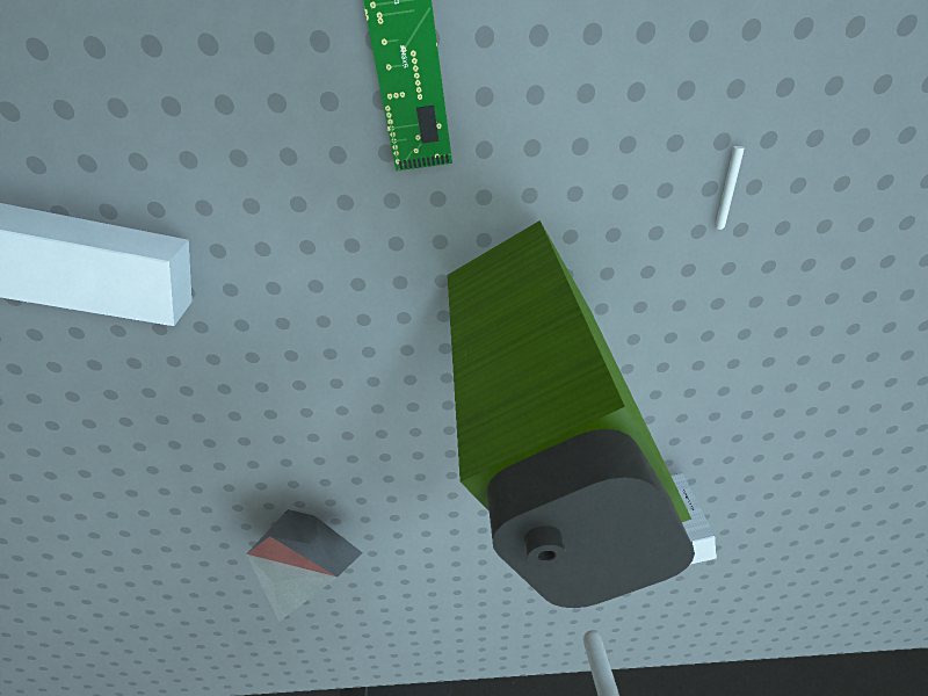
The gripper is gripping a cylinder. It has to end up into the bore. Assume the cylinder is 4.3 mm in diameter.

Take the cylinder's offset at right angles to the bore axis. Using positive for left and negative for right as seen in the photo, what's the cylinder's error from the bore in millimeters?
-6.3 mm

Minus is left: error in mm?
6.3 mm

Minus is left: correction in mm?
-6.3 mm

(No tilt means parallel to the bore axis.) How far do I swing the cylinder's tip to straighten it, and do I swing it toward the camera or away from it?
13°, toward the camera

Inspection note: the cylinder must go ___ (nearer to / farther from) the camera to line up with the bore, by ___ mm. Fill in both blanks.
Nearer to, 2.8 mm

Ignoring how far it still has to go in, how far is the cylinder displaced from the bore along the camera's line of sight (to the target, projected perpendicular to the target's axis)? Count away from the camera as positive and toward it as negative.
+2.8 mm

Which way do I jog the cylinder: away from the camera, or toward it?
toward

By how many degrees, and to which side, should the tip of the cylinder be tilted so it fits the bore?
2° to the right

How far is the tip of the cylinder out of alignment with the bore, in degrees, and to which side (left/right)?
2 degrees, left

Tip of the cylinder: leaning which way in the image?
Left
